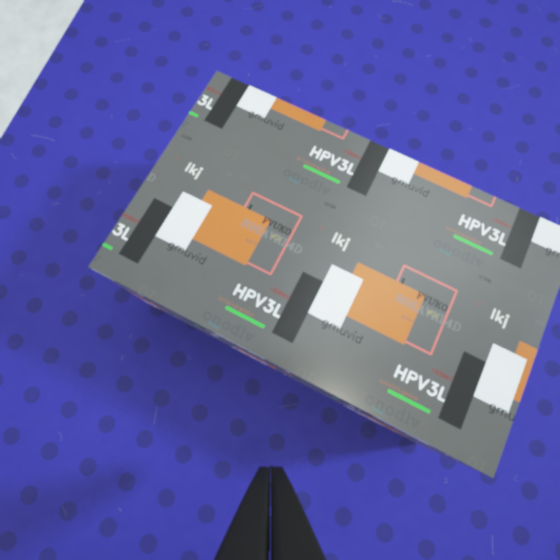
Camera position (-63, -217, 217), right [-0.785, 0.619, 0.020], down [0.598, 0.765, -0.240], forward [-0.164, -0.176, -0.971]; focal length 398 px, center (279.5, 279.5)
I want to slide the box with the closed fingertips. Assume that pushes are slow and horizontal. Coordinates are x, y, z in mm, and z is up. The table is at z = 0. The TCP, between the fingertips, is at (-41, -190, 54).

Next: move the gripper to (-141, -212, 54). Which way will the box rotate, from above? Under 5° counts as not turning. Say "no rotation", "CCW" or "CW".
CCW

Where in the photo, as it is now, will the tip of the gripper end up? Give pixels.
(421, 272)

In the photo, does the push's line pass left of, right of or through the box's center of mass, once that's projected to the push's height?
Right of it
